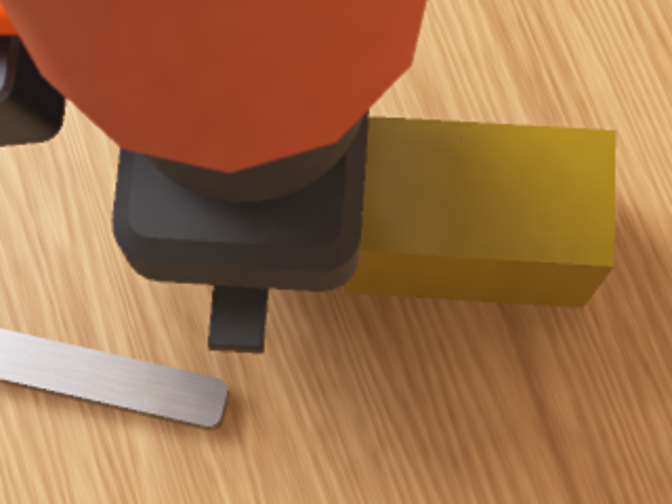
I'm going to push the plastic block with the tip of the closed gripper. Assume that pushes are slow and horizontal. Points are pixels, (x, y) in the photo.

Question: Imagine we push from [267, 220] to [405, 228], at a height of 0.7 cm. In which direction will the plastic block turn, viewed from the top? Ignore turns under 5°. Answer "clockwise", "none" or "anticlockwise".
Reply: none
